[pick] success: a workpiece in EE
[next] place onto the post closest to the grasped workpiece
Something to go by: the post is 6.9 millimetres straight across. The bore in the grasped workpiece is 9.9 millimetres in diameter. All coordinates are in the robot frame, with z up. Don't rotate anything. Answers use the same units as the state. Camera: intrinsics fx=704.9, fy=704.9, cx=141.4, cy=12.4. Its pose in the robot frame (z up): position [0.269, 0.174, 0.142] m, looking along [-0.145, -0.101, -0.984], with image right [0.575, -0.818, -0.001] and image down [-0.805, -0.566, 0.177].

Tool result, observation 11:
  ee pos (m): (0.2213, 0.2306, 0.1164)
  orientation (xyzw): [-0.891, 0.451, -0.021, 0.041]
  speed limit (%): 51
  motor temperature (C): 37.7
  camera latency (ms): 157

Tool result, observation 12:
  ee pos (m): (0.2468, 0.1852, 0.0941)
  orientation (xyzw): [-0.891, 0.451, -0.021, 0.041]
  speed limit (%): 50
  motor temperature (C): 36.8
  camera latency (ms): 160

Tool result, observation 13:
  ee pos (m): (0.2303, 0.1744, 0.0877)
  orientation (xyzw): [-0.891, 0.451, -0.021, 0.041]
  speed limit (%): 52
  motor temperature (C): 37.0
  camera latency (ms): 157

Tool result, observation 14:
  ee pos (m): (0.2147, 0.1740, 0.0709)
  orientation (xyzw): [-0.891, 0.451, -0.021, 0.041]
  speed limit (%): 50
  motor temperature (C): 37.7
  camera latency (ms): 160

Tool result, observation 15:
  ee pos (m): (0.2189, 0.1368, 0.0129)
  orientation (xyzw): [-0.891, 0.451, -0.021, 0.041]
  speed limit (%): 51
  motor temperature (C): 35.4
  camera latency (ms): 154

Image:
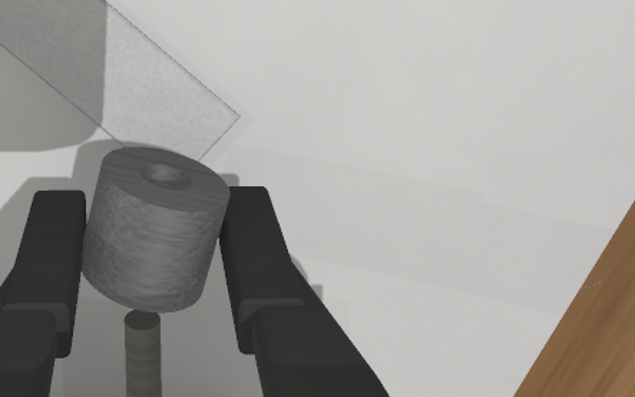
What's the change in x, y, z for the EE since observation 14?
(0.0042, -0.0372, -0.0580)
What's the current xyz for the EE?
(0.2189, 0.1368, 0.0129)
